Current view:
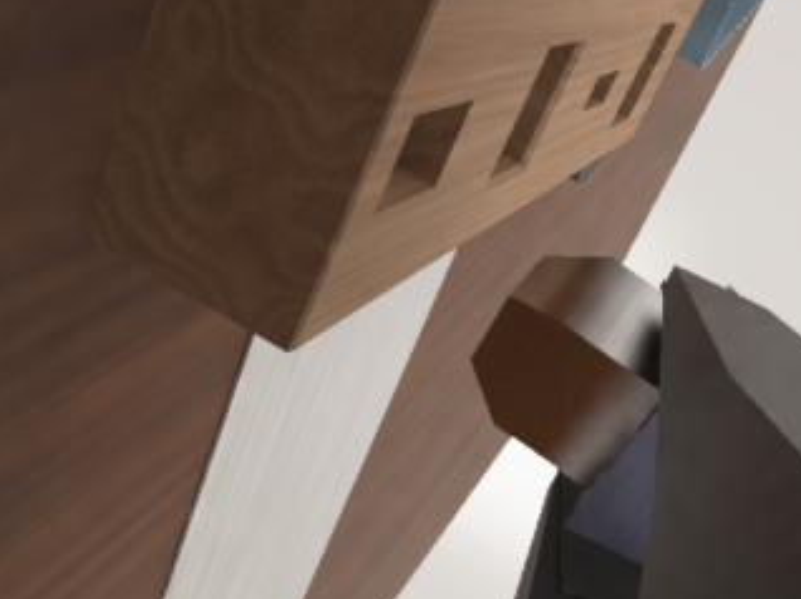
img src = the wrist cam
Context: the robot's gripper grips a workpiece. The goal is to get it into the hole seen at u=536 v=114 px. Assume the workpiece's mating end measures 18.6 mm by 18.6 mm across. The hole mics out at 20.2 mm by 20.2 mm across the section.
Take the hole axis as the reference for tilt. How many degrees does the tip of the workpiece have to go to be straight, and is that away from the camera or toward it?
2°, away from the camera
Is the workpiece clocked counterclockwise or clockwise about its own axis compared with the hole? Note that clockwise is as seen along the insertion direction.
counterclockwise
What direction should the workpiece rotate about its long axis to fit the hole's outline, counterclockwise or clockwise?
clockwise
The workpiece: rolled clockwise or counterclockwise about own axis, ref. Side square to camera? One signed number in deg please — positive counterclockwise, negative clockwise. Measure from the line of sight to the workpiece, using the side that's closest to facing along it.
36
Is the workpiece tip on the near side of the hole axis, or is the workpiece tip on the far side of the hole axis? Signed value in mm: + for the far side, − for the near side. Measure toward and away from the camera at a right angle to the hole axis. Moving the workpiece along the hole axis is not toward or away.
-22.8
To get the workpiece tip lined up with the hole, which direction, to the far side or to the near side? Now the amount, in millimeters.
far side, 22.8 mm
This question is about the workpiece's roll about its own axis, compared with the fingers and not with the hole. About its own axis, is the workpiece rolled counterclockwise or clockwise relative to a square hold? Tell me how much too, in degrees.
counterclockwise, 14°
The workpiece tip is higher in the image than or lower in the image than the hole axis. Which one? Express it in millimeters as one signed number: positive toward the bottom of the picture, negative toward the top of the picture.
24.3
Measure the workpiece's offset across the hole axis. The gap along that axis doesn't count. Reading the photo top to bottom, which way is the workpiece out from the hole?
Toward the bottom
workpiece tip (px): (507, 307)
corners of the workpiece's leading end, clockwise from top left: (543, 255), (505, 318), (470, 359), (509, 294)
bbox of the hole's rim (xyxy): [486, 45, 583, 186]
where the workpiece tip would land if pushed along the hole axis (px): (420, 257)
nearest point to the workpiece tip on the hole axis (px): (613, 157)
